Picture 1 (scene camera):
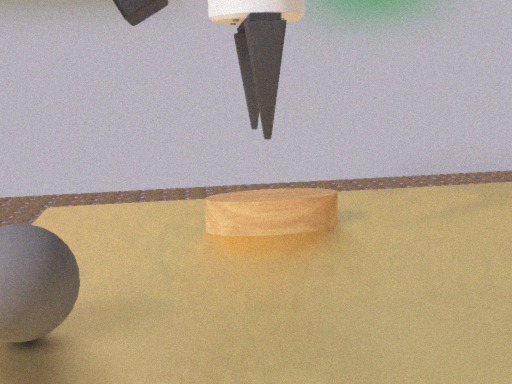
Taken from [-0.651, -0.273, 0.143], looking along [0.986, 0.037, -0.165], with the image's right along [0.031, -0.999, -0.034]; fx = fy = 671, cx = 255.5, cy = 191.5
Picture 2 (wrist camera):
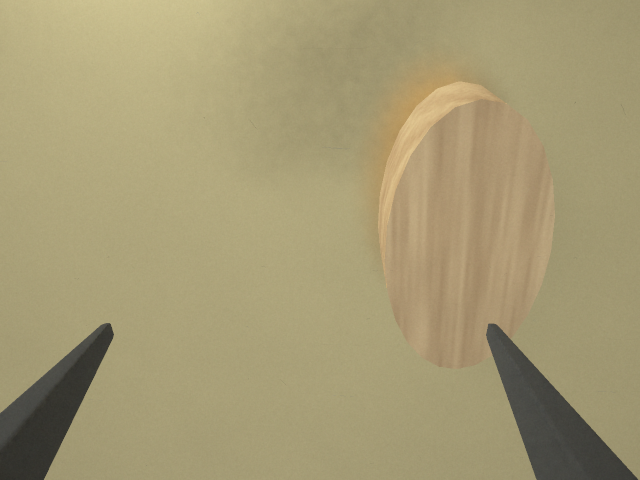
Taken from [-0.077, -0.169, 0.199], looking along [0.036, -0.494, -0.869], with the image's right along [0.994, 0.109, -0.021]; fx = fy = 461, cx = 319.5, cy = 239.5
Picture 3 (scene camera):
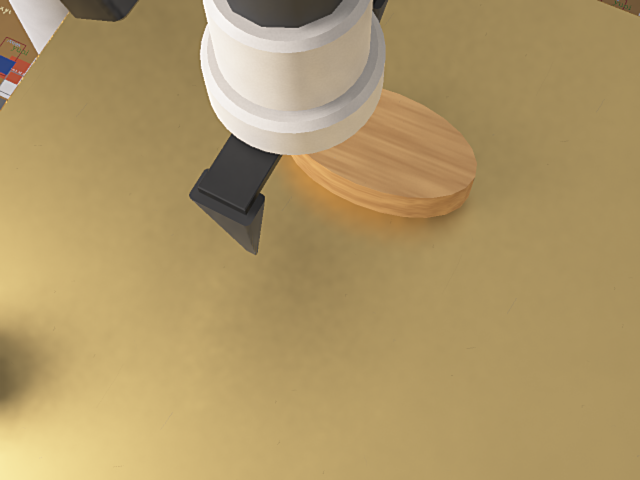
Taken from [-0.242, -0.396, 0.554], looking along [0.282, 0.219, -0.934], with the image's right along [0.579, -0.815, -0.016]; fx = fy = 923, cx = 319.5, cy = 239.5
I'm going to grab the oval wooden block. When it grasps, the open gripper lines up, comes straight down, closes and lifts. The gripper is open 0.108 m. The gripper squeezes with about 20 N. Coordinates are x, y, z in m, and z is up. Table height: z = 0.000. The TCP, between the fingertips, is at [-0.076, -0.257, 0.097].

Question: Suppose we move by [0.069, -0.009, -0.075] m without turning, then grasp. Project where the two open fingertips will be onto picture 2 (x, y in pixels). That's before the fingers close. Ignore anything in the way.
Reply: [340, 247] and [585, 246]

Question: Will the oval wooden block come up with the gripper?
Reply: Yes

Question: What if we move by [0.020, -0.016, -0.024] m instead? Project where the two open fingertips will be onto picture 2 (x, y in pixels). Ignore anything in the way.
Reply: [203, 324] and [510, 324]
